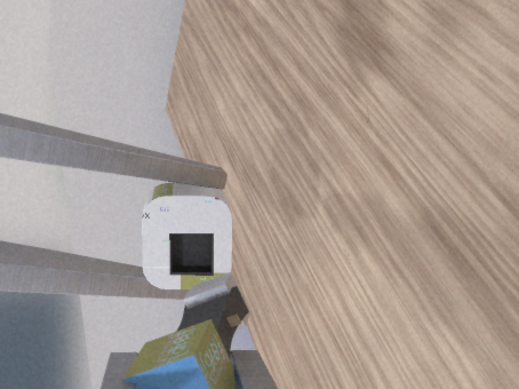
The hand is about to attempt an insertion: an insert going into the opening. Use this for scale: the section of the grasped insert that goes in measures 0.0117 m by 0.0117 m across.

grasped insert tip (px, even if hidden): x=221, y=298
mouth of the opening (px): x=191, y=254
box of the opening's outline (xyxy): [171, 235, 211, 273]
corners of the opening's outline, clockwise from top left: x=171, y=235, x=211, y=235, x=211, y=273, x=171, y=273
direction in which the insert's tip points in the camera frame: [0.26, -0.17, 0.95]
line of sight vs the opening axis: 20°
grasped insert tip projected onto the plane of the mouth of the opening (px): x=216, y=261
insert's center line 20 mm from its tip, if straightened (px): x=225, y=334
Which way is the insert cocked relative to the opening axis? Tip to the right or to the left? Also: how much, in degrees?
14° right
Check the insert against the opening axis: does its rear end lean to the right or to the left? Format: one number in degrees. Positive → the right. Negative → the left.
-14
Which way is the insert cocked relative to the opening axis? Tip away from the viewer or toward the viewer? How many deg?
1° away
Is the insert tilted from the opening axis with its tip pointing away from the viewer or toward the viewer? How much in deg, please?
1° away
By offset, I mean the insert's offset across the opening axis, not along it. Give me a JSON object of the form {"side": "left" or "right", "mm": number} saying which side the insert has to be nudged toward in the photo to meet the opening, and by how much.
{"side": "left", "mm": 7.4}
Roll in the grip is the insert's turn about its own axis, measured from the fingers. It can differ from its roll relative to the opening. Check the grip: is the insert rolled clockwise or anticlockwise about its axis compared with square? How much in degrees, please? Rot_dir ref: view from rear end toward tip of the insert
26° anticlockwise
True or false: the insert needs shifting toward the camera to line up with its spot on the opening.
True
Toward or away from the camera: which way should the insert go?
Toward the camera
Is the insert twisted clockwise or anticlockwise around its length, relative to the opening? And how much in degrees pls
26° anticlockwise
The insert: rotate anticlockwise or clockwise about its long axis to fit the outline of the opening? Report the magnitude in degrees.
26° clockwise
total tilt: 14°
